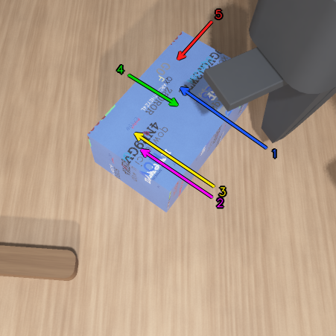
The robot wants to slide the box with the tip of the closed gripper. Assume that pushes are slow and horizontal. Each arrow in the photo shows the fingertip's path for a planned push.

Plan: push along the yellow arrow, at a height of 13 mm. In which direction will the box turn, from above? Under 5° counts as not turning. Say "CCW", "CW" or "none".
CW
